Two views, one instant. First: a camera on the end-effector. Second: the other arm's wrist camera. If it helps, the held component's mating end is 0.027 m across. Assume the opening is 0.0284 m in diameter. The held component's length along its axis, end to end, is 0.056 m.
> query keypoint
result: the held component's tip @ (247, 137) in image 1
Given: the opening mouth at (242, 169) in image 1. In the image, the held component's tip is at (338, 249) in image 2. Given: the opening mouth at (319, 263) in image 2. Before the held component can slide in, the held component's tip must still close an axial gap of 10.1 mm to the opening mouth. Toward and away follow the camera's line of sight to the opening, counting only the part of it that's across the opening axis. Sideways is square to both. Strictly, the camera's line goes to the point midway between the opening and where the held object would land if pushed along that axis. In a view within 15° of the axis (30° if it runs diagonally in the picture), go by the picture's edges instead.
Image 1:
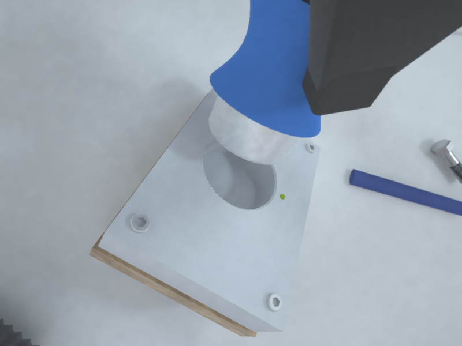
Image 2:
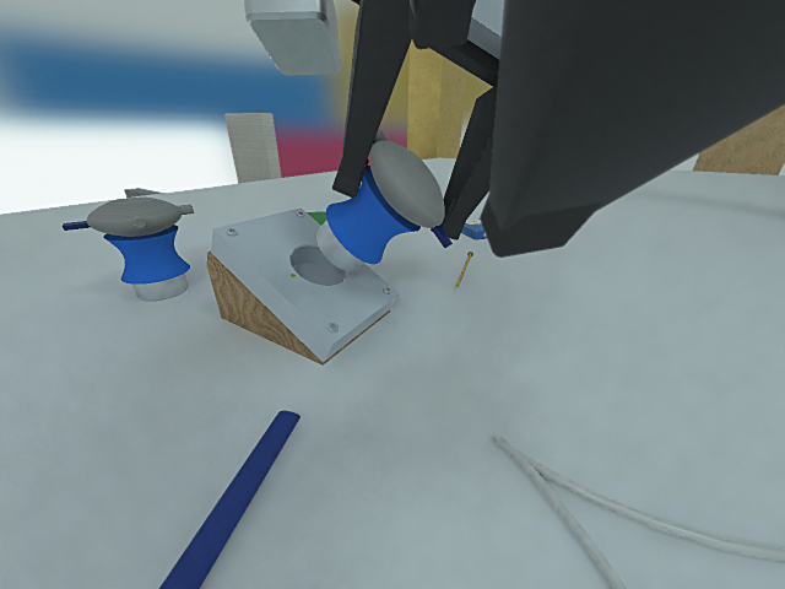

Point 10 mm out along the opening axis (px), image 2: (325, 248)
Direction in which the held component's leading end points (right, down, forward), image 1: [-0.39, 0.73, 0.57]
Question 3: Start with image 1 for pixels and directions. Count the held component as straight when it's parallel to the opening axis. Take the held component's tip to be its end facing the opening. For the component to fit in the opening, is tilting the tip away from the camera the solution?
Yes
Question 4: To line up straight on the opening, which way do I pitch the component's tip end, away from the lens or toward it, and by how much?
Away from the lens, 13°
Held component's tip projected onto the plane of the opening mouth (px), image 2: (331, 264)
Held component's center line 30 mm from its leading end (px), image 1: (296, 42)
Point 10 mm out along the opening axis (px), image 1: (258, 154)
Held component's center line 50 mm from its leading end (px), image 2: (414, 180)
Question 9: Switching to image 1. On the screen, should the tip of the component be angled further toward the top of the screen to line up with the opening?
Yes
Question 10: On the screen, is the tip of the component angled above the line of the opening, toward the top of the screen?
No
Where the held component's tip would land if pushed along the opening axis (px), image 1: (232, 153)
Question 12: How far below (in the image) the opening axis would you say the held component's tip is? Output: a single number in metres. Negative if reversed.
-0.0062
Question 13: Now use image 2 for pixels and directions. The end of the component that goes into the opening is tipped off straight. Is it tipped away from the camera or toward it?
toward
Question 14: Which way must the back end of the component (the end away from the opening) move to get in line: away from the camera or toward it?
Toward it
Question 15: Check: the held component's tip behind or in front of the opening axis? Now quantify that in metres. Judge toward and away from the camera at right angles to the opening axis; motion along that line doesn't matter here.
Behind, 0.0032 m
